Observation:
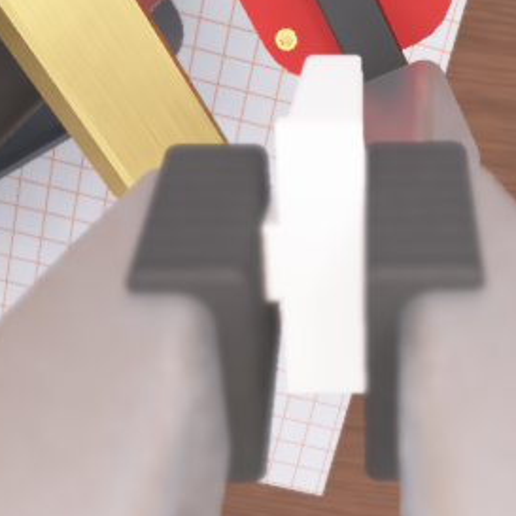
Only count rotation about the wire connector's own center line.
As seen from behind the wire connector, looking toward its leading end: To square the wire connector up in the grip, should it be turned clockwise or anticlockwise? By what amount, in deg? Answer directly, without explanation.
0 degrees

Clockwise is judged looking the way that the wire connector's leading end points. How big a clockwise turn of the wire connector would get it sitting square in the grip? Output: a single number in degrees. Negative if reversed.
0

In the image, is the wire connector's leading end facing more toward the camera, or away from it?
away
